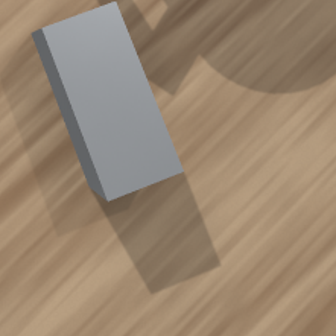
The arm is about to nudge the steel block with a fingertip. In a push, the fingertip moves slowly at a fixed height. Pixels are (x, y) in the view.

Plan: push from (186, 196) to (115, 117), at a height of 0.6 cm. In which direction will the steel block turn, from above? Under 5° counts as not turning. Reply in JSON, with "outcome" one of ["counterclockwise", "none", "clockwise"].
{"outcome": "none"}
